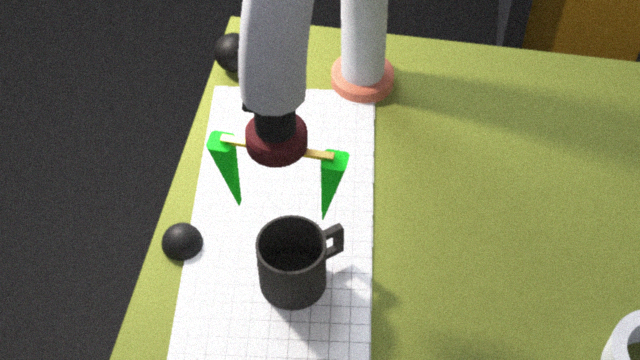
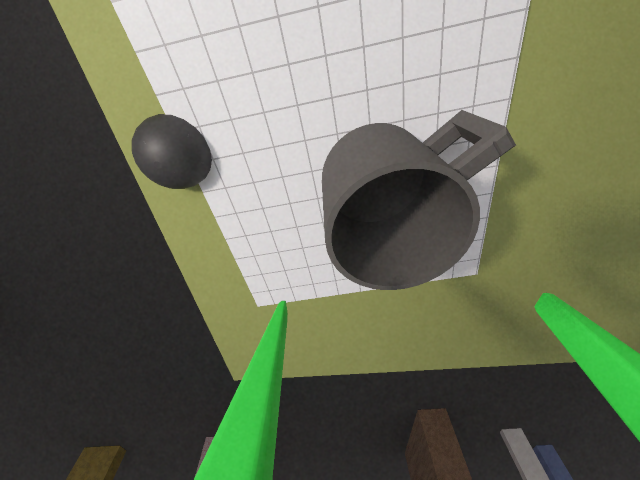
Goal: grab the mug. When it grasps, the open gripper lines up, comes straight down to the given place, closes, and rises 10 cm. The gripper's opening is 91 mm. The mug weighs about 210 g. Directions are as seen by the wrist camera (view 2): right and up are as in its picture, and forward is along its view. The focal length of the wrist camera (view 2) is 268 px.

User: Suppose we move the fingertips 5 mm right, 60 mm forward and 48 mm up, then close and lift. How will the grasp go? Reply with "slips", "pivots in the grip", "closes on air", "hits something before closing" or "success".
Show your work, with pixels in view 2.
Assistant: Open fingertips: (308, 200) and (464, 195)
Their height above the table: 56 mm
Way in: clear.
The fingers overlap it by 24 mm from their tips.
Width at the pads: 79 mm
Once gripped, the pads press on it about 10° from head-on.
Weight: about 210 g
Center of mass: (389, 191), 9 mm horizontally from the middle of where it's gripped
The pads can hold that.
Answer: success
